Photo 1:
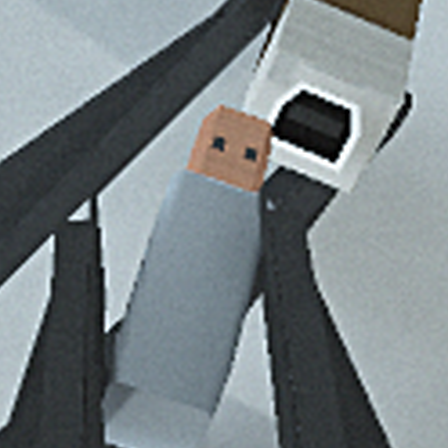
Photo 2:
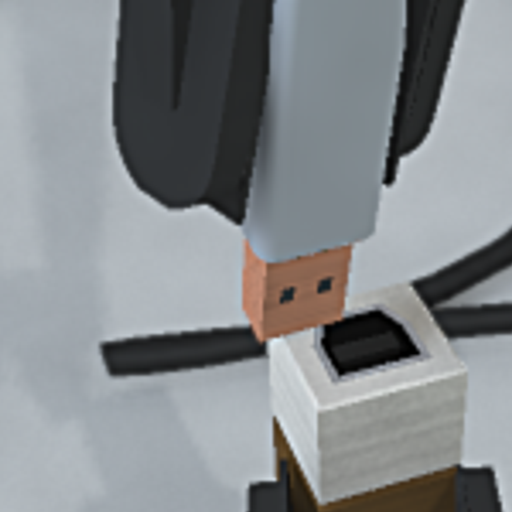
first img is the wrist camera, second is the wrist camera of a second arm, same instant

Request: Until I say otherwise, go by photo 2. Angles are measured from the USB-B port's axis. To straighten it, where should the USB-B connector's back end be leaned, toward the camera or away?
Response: It should be leaned away from the camera.
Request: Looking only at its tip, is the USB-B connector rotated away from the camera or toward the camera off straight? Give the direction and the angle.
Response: Away from the camera, 8°
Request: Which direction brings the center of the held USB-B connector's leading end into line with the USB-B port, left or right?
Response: Right
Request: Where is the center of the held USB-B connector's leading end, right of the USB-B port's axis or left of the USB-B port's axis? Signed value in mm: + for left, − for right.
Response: 7
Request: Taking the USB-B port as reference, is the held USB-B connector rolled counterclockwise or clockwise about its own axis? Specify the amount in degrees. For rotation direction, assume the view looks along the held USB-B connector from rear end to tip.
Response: Counterclockwise, 4°
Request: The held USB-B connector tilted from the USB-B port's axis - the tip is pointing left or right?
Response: Left
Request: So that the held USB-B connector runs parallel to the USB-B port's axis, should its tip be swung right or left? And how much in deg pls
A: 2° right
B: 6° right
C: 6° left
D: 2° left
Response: B
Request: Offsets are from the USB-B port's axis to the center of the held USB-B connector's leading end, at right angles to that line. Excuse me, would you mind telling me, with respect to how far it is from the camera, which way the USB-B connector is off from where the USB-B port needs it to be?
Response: Too near the camera
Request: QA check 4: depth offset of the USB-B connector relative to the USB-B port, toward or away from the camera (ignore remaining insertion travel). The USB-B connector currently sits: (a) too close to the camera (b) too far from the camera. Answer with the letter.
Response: a
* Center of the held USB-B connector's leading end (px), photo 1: (237, 133)
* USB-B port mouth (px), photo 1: (314, 124)
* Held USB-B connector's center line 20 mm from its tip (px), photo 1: (195, 273)
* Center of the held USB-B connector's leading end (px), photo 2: (285, 304)
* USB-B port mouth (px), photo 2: (365, 340)
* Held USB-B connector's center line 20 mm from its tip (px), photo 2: (301, 138)
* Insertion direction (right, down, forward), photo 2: [-0.02, 0.74, 0.68]
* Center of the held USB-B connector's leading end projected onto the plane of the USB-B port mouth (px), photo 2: (288, 361)
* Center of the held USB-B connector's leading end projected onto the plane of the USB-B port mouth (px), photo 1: (249, 97)
